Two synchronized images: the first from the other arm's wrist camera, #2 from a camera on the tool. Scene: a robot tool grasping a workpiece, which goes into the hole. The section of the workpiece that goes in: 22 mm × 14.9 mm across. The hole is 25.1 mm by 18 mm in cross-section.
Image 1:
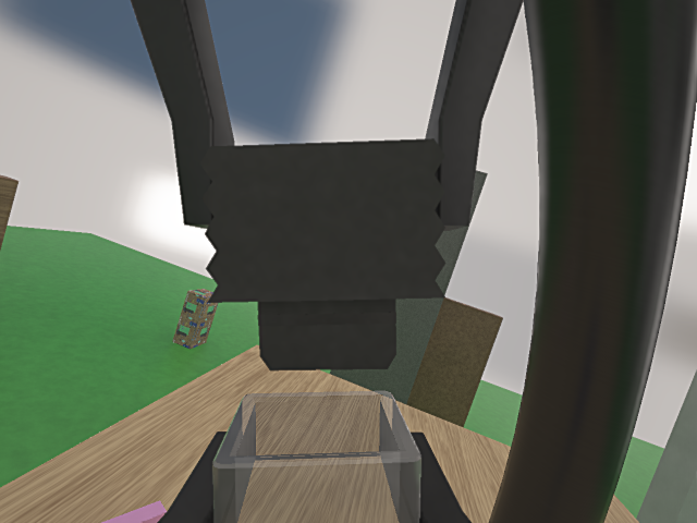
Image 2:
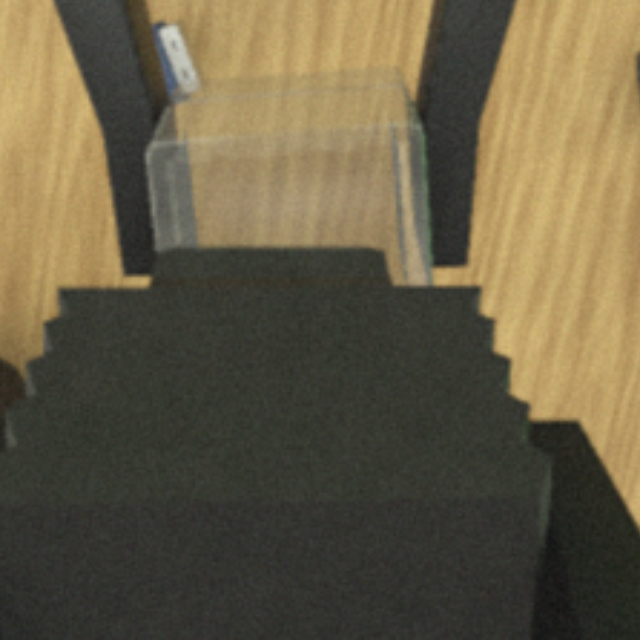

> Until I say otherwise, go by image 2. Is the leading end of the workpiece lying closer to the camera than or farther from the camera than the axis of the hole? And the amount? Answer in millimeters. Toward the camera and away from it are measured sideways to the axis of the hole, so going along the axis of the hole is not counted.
farther, 2.8 mm
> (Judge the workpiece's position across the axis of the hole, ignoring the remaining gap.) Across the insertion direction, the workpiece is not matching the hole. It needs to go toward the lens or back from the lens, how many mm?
Toward the lens, 2.8 mm.
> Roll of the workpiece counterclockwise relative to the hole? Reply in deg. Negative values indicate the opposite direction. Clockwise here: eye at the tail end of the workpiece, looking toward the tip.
-5
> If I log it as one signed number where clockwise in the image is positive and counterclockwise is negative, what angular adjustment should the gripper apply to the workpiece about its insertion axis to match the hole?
-5°
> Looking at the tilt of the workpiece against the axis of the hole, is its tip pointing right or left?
left
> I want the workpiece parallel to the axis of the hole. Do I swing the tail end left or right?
left
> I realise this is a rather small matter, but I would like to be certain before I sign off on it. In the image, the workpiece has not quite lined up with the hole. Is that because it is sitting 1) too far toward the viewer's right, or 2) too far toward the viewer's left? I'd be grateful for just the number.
2
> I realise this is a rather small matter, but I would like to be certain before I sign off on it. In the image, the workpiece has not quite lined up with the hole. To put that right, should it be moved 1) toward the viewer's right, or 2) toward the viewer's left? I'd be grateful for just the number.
1
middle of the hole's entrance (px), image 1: [318, 420]
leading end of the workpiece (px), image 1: [330, 356]
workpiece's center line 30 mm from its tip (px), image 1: [326, 190]
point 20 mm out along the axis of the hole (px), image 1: [318, 308]
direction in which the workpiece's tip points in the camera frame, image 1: [0.03, 1.00, 0.07]
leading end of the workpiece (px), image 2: [271, 306]
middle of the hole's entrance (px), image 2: [292, 233]
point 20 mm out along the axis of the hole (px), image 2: [289, 334]
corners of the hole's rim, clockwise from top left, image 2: [172, 166], [399, 148], [409, 299], [188, 316]
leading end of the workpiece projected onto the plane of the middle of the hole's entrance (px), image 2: [274, 256]
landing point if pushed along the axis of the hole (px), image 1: [330, 412]
